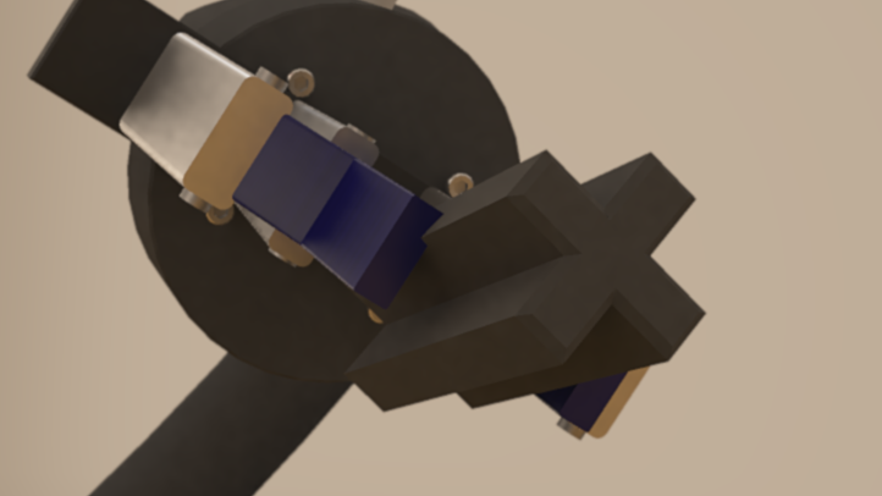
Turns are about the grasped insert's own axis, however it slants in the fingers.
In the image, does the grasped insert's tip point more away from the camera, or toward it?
toward
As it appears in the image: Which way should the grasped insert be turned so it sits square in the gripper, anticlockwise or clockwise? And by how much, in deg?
anticlockwise, 16°
